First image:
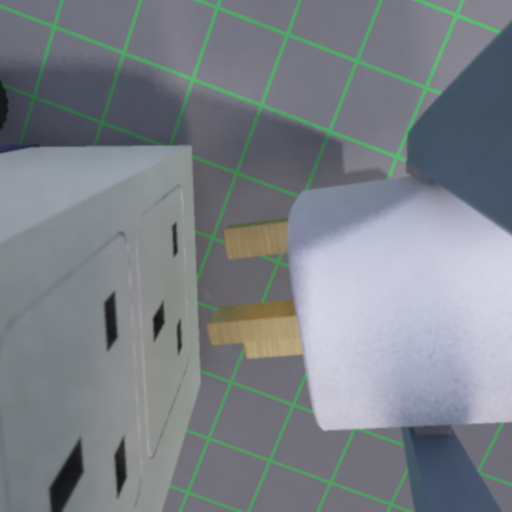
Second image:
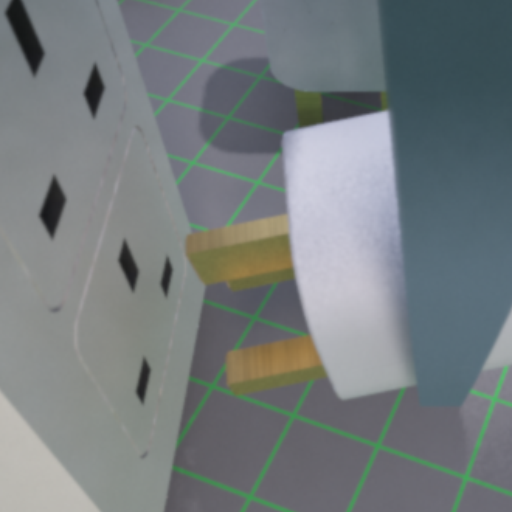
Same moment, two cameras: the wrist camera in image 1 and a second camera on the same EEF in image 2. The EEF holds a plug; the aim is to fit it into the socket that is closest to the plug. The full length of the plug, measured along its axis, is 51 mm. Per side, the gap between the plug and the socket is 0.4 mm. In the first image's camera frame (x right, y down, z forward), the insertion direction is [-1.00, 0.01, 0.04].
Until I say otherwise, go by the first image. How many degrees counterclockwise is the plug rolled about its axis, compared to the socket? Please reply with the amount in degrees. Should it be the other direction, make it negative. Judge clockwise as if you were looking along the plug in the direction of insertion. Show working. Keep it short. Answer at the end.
Across its leading end, its midline runs from (211,239) to (236,376)
Matched to the socket, that would run from (211,239) to (236,376)
So it's rolled about 0°
So: 0
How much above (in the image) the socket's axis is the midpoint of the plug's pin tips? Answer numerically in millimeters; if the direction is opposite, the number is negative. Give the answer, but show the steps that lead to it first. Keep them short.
Leading end at (224,309), socket at (167,305)
Gap along the axis ≈ 11.5 mm
Pushed straight in, it lands at (165,309)
Its miss has a component of 3.9 px down in the image
Scale that way ≈ 5.18 px/mm
Offset = 3.9 / 5.18 = 0.8 mm
So: -0.8
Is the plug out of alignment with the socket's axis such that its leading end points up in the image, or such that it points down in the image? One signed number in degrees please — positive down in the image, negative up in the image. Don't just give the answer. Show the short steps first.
Leading end at (224,309)
50 mm back along its center line: (493,284)
If it were straight, that would be at (483,309)
The difference has a component of 24.5 px up in the image
At about 5.55 px/mm, that's 24.5 / 5.55 = 4.4 mm
Its tail end leans asin(4.4 / 50) = 5° that way, so its leading end points down in the image
So: 5
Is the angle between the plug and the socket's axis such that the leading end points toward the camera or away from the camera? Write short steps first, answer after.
If it were straight, the plug would be seen about 83° from end-on
It's seen about 72° from end-on
Its tail end leans 83 - 72 = 11° toward the camera, so its leading end points away from the camera
So: Away
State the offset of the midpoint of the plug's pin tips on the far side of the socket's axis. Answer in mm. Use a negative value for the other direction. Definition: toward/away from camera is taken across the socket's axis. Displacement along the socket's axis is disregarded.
-1.6
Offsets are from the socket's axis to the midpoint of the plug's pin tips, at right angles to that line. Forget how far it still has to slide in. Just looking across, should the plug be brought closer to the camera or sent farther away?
farther away
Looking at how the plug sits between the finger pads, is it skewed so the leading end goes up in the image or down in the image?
Down
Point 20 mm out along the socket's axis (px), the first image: (267,305)
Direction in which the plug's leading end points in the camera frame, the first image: [-0.97, 0.13, 0.20]
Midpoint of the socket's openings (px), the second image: (141,294)
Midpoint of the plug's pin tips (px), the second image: (209,288)
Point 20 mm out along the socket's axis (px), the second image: (262,294)
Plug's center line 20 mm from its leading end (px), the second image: (328,264)
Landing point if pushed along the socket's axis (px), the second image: (138,288)
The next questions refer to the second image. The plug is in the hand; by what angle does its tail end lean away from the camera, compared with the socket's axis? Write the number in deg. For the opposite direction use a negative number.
-1
